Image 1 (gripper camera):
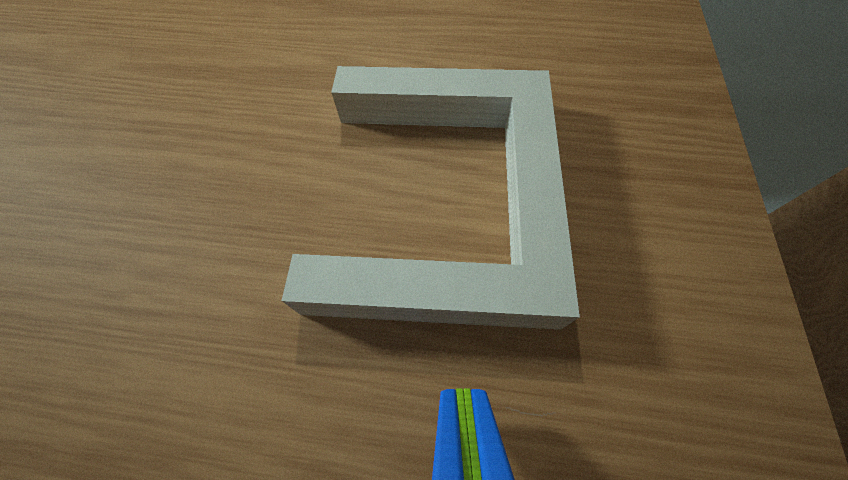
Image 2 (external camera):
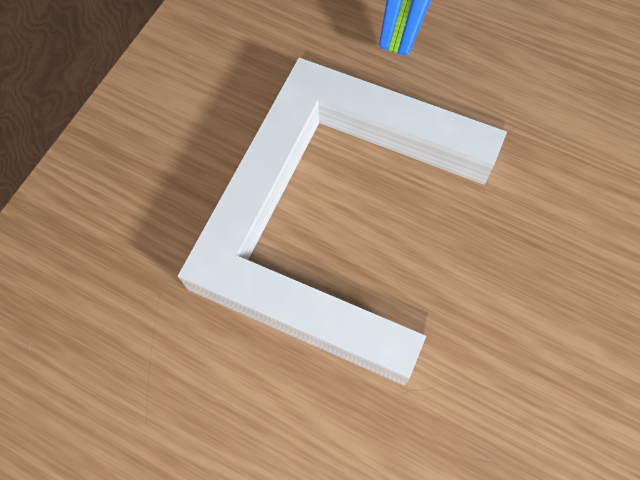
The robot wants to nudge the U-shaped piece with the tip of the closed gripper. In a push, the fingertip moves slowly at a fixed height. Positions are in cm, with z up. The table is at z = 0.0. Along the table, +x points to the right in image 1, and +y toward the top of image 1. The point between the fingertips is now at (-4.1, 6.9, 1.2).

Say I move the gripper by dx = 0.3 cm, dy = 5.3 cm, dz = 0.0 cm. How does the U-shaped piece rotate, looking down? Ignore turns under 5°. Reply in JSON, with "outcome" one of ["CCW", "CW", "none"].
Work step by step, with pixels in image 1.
The push goes from (462, 395) to (463, 255).
In image 1, it goes mostly up.
The center of mass is at (463, 182).
The push's line passes through the center of mass.
Pushing up, through the center of mass, slides it with almost no turn.
Answer: {"outcome": "none"}

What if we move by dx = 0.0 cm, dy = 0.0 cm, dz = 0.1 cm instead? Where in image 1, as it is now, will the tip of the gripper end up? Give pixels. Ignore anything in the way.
(464, 395)
